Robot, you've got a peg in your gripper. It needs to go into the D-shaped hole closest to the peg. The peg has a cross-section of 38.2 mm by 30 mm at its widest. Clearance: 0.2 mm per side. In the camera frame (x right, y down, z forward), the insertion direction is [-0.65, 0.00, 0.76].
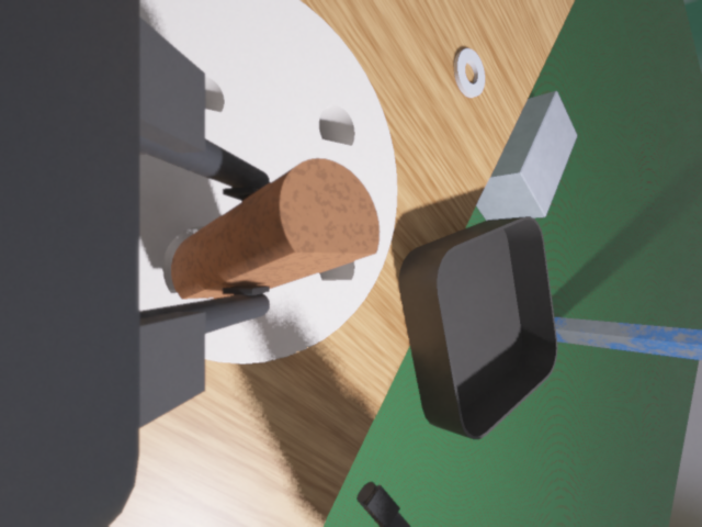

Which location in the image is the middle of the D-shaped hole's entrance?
x=205, y=268
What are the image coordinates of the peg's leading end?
x=215, y=273
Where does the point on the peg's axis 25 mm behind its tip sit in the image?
x=241, y=260
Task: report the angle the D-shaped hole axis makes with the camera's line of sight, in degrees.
23
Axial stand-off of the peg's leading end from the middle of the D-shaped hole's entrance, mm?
13.4 mm
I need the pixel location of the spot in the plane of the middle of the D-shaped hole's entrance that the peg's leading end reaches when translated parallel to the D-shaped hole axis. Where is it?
x=202, y=272
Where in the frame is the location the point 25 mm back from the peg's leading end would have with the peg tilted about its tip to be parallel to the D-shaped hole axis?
x=242, y=274
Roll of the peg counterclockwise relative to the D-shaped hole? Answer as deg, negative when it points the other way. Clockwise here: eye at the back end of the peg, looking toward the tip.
0
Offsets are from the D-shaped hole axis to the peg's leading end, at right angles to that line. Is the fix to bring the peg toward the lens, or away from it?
Away from the lens, 1.2 mm.
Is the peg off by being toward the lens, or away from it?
Toward the lens, 1.2 mm.
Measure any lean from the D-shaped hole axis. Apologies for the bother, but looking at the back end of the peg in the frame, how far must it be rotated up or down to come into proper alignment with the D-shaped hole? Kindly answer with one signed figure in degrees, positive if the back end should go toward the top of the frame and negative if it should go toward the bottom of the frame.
-12°
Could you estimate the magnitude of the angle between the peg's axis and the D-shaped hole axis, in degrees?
12
